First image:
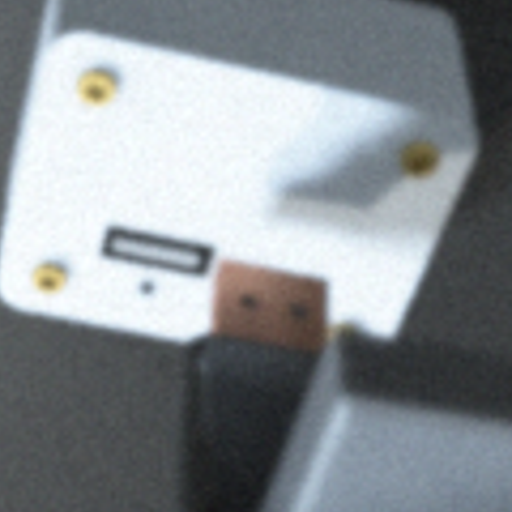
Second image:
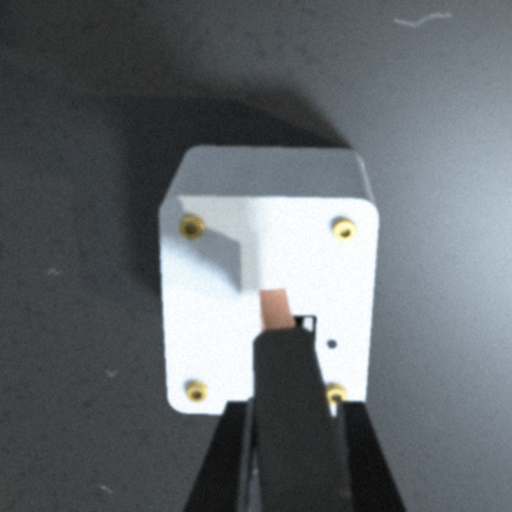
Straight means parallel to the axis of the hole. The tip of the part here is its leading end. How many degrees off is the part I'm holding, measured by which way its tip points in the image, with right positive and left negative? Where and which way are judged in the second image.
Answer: -8.7°

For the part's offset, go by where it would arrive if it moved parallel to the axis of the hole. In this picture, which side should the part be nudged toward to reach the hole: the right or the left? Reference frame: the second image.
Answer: It should be nudged toward the right.

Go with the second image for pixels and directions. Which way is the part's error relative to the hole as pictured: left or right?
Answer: Left

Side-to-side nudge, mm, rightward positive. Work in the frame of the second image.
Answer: 5 mm

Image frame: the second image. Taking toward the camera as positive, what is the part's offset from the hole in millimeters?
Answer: 11 mm
